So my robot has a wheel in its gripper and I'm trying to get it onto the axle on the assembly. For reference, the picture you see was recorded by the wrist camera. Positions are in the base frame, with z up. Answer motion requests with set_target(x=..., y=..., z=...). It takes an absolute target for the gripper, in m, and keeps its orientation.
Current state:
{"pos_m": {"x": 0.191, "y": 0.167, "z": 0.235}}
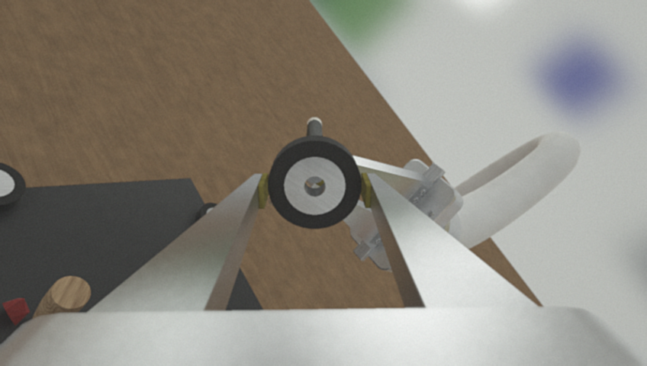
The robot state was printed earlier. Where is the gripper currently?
{"x": 0.191, "y": 0.167, "z": 0.235}
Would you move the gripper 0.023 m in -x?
set_target(x=0.168, y=0.167, z=0.235)
